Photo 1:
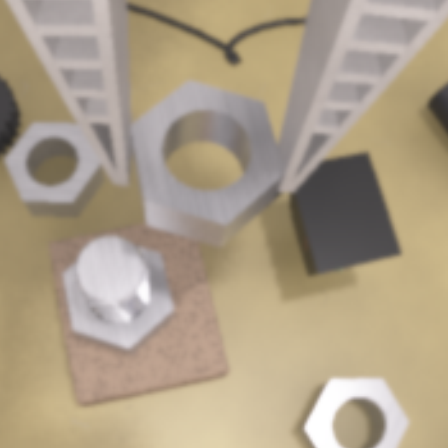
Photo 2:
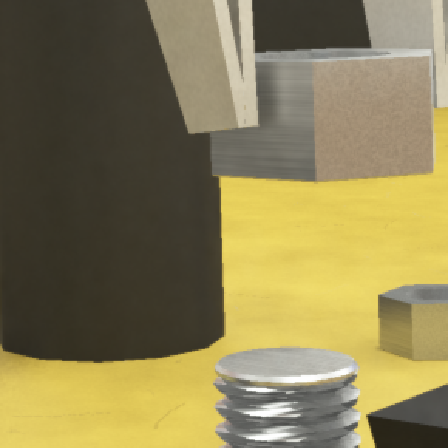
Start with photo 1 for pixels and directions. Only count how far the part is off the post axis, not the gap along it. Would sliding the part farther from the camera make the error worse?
Yes

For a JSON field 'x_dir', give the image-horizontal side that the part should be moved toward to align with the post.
left
